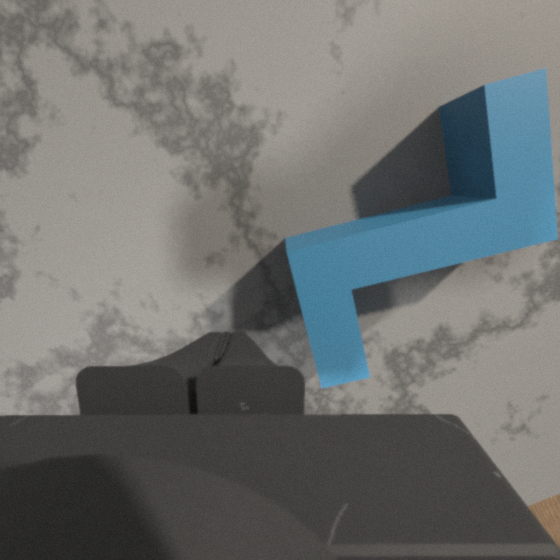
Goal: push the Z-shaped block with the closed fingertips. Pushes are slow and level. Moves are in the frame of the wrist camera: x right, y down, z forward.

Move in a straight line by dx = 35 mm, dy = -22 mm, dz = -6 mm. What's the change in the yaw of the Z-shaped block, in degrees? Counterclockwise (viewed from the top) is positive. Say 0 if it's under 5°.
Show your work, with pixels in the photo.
The push goes from [227, 346] to [319, 290].
In the photo, it goes mostly right.
The center of mass is at [405, 238].
The push's line passes through the center of mass.
Pushing right, through the center of mass, slides it with almost no turn.
Answer: 0
